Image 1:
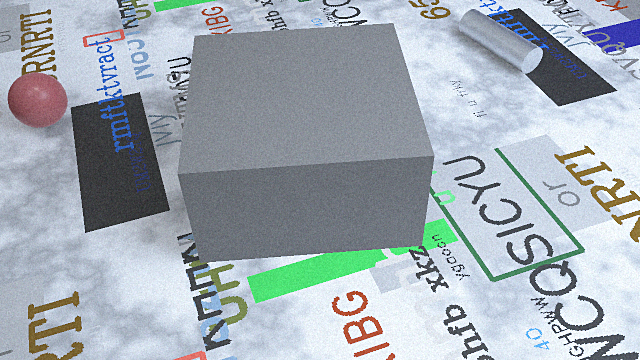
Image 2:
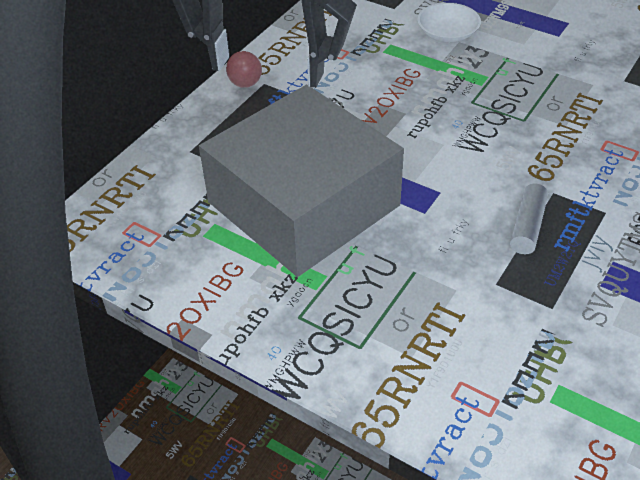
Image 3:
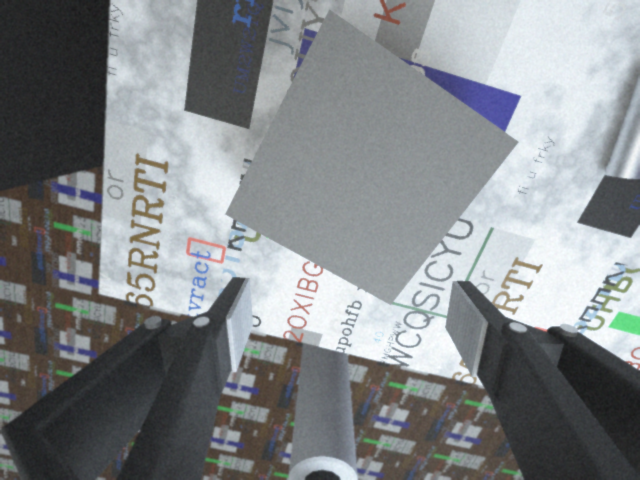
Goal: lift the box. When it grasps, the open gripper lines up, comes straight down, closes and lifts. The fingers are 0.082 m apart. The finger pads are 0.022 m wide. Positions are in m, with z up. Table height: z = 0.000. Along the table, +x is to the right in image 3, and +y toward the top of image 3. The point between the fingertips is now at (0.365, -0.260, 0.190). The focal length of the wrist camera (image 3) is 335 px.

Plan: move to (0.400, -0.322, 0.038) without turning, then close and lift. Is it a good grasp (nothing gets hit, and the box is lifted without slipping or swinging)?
No
